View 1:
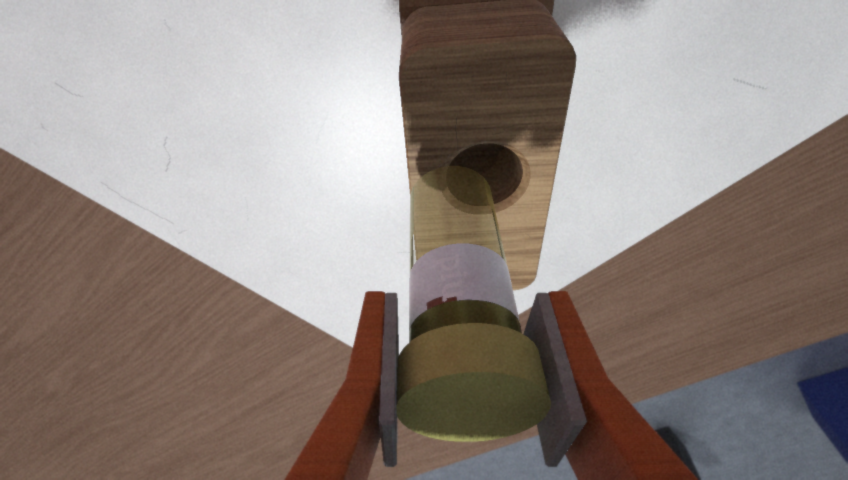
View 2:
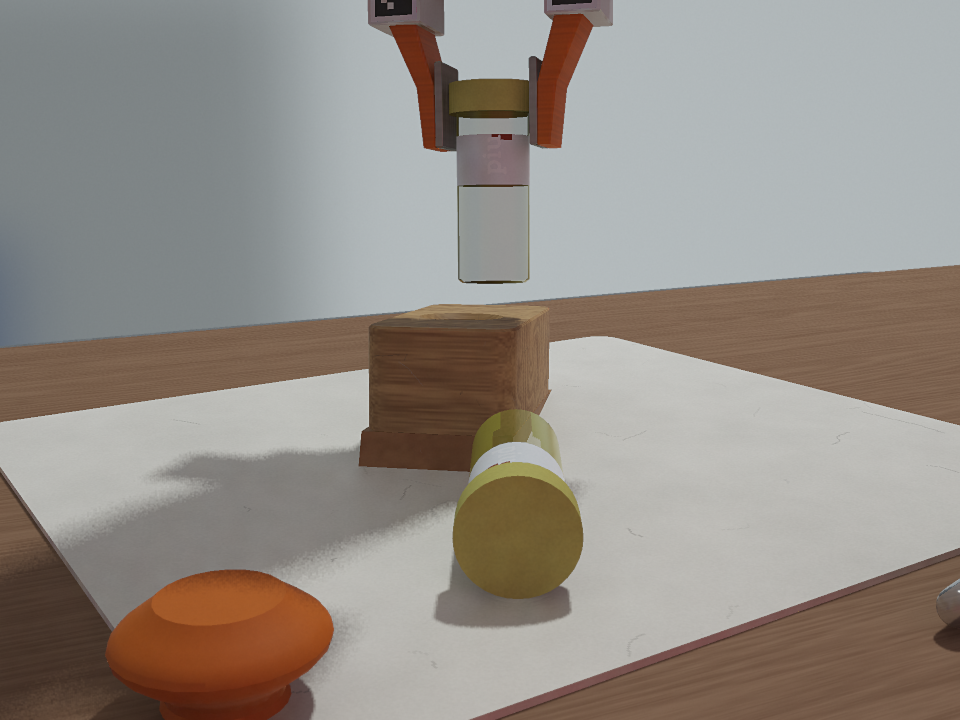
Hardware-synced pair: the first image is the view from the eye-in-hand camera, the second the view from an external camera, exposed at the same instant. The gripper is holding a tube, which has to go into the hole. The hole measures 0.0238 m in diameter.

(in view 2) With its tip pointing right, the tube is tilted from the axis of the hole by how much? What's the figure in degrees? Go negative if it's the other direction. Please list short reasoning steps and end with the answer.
Tip at (493, 282)
50 mm back along its center line: (492, 124)
If it were straight, that would be at (495, 124)
The difference has a component of 2.6 px left
At about 3.15 px/mm, that's 2.6 / 3.15 = 0.8 mm
Its rear end leans asin(0.8 / 50) = 1° that way, so its tip points right
=> 1

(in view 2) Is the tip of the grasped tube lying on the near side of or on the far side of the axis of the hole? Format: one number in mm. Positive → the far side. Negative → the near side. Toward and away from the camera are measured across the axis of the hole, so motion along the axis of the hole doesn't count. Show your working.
View 2: tip at (493, 282), hole at (461, 316)
View 1: tip at (450, 197), hole at (484, 180)
Let g be the gap along the axis, d the offset away from view 2's camera, and s the offset to the right in view 2
s ≈ 10.4 mm
In view 2 it looks 11.1 mm out along the axis: 1.0 g + 0.08 d = 11.1
In view 1 it looks 2.9 mm out along the axis: 0.6 g + 0.8 d = 2.9
Solving: g = 11.5 mm, d = -5.0 mm
=> -5.0

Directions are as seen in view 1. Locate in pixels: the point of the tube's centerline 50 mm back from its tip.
(466, 350)

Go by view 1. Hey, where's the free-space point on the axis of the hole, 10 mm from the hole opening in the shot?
(488, 200)

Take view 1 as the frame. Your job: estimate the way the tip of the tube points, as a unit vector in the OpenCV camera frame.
[0.01, -0.69, 0.72]

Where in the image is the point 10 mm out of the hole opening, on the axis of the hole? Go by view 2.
(461, 286)

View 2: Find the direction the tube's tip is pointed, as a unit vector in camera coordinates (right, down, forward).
[0.01, 0.99, 0.12]

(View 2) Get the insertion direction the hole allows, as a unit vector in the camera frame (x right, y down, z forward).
[-0.01, 0.99, 0.12]

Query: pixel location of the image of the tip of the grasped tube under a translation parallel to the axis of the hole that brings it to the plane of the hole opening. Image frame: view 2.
(493, 318)

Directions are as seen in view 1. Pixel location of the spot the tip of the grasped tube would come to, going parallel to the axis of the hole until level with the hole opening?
(448, 174)
